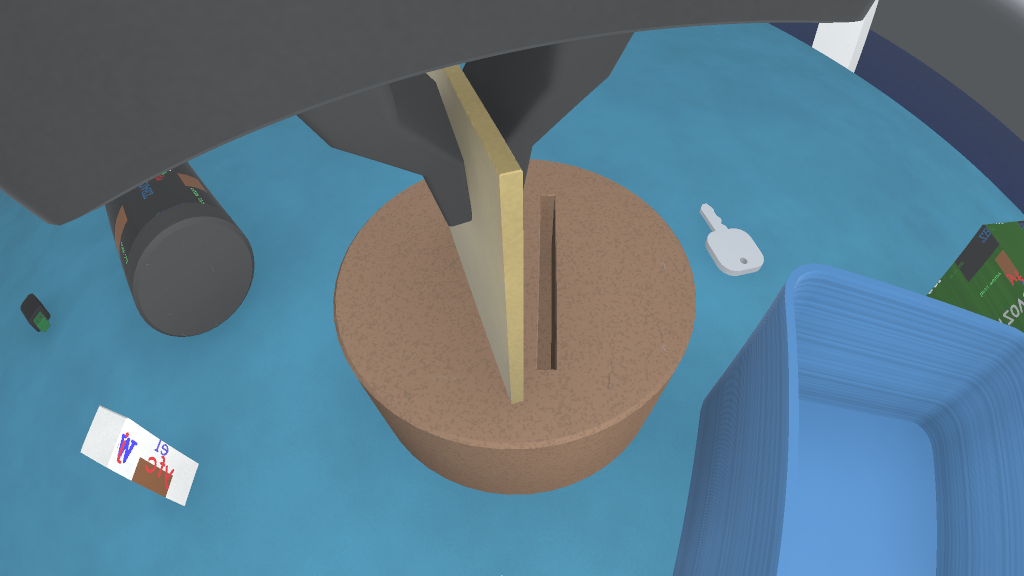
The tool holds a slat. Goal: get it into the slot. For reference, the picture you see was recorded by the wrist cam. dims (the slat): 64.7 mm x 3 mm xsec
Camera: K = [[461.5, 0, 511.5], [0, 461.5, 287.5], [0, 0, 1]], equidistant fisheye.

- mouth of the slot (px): (547, 268)
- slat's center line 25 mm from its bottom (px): (471, 235)
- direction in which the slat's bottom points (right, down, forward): [0.02, 0.62, 0.79]
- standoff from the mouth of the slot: 2 mm
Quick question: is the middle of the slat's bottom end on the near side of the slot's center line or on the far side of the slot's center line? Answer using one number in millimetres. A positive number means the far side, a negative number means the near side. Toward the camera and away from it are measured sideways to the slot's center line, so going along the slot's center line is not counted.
-12
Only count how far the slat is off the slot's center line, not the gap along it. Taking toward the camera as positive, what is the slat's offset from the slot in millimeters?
12 mm
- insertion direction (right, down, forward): [0.02, 0.62, 0.79]
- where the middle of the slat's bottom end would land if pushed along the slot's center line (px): (480, 303)
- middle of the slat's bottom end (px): (480, 299)
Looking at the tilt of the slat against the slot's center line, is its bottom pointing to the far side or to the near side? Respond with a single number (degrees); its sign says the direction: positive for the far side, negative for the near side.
0
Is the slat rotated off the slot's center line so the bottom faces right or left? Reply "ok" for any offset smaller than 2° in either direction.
ok
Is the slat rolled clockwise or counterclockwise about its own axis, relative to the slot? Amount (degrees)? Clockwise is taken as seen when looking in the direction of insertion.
21° counterclockwise
